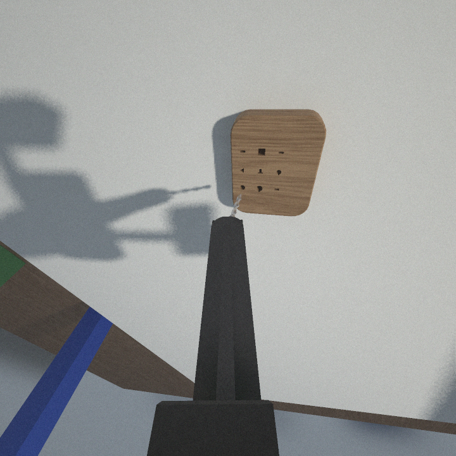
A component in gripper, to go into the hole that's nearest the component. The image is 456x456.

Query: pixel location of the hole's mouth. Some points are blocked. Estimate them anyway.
(242, 187)
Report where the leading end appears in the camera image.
(240, 195)
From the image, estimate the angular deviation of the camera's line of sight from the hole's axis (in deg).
32.3
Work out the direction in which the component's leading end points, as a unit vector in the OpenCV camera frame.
[0.22, -0.59, 0.77]
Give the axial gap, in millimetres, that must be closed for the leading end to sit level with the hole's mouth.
11.2 mm
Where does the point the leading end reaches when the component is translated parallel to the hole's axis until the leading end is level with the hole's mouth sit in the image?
(242, 187)
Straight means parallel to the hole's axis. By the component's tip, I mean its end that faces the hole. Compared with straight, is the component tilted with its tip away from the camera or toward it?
It's tilted with its tip away from the camera.
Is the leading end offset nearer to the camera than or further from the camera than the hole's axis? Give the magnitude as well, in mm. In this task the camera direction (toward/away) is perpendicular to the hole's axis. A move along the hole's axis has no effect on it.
0.0 mm
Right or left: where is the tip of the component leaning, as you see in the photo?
right
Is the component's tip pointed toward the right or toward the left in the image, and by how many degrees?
Toward the right, 3.5°
